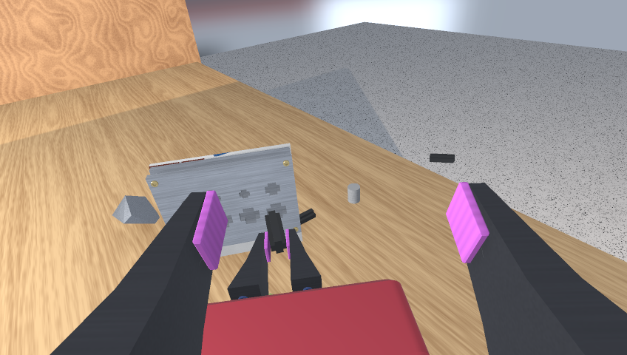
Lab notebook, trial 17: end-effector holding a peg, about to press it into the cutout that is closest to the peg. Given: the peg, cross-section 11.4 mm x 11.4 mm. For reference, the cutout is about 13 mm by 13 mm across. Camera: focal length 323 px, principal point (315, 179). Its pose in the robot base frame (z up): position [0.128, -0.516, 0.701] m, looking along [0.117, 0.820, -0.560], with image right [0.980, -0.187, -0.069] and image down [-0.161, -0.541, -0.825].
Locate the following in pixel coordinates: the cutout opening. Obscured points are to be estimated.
(272, 189)

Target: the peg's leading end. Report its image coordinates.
(272, 216)

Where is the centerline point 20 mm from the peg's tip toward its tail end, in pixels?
(276, 234)

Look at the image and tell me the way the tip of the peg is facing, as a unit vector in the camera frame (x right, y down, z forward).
[-0.25, -0.55, 0.80]

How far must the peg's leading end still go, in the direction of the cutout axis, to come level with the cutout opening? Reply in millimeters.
44.6 mm

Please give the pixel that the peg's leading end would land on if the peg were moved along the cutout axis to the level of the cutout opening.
(268, 184)

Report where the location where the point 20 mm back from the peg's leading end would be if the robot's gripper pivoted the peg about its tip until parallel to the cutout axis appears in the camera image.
(274, 234)

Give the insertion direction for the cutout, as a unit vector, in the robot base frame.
[0.00, 1.00, 0.00]

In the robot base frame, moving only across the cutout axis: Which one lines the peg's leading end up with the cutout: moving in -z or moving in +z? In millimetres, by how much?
-z, 6.0 mm

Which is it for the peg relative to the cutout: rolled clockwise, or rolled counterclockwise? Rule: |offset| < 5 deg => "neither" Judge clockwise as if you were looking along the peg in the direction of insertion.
neither

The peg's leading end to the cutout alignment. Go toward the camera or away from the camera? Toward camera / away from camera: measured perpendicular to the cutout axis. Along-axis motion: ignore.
away

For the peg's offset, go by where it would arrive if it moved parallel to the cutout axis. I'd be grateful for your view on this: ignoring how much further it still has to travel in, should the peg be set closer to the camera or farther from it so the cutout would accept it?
farther

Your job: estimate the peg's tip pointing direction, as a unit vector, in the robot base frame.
[-0.06, 1.00, 0.03]

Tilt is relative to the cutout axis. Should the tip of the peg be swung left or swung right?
It should be swung right.

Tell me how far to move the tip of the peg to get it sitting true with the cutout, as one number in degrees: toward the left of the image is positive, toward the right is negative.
-3°

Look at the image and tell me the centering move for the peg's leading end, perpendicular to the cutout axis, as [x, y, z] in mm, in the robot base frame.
[3.0, 0.0, -6.0]

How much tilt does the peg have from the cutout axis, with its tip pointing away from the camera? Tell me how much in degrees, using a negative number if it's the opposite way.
-1
